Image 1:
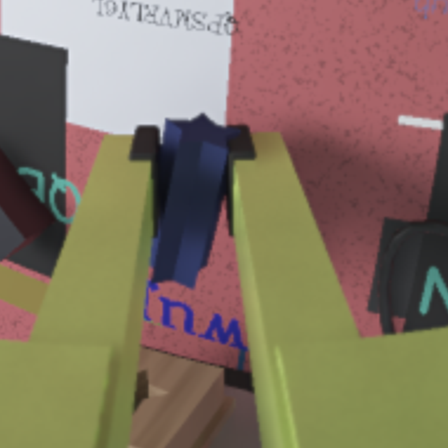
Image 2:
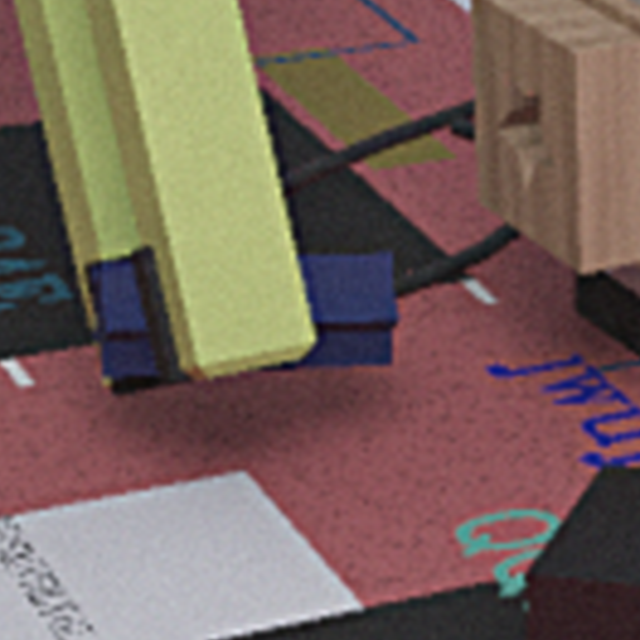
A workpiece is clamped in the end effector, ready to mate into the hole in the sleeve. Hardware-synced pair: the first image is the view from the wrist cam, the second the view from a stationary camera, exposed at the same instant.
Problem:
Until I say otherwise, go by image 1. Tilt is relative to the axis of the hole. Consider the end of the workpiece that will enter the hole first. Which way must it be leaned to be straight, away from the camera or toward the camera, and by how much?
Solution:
Toward the camera, 11°

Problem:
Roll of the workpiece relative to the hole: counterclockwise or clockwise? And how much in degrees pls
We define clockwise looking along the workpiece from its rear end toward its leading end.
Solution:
counterclockwise, 25°

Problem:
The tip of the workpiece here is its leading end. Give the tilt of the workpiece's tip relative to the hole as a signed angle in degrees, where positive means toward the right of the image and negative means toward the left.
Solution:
-10°

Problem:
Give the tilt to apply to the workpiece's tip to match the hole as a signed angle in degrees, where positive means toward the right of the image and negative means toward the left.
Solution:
+10°

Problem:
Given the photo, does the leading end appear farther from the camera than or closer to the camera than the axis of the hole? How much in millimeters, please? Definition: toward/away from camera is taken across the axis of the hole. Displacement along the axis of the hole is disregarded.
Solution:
farther, 17 mm

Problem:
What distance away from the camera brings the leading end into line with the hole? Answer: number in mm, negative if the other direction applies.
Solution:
-17
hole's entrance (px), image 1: (128, 389)
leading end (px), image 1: (173, 268)
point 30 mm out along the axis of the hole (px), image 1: (120, 265)
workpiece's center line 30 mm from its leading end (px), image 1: (199, 149)
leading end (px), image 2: (388, 304)
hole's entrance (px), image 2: (525, 129)
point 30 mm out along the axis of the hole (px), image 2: (297, 171)
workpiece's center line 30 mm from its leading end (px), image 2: (137, 313)
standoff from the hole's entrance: 19 mm
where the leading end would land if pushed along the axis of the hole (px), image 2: (528, 275)
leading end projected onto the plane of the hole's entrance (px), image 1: (174, 340)

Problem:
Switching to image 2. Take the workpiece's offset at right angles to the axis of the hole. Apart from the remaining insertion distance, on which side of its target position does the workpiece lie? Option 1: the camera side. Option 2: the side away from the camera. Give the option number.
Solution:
2

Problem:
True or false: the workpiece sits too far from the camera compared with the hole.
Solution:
True
